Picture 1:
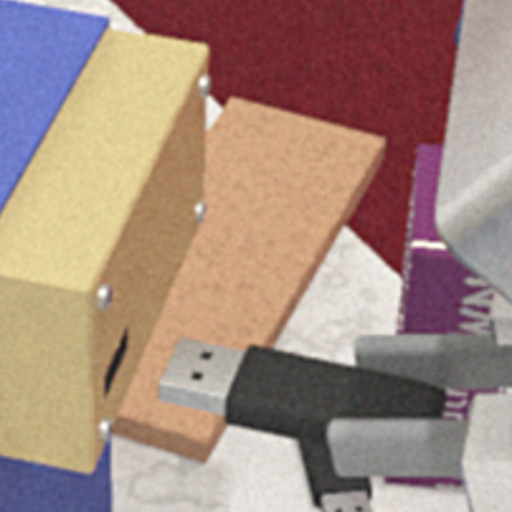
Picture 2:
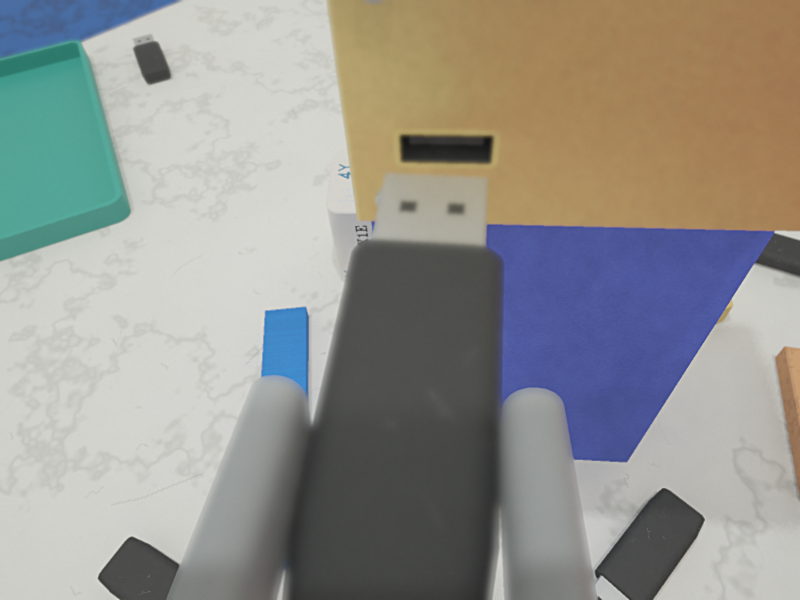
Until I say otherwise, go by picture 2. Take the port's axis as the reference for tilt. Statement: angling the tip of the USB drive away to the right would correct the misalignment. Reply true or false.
false
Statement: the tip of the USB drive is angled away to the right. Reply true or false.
true
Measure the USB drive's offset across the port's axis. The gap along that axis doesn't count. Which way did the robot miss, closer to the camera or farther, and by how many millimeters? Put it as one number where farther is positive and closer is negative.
-1.9 mm
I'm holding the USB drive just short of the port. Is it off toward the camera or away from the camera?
It's off toward the camera.
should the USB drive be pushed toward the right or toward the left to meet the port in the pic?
toward the right
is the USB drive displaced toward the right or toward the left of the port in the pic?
toward the left
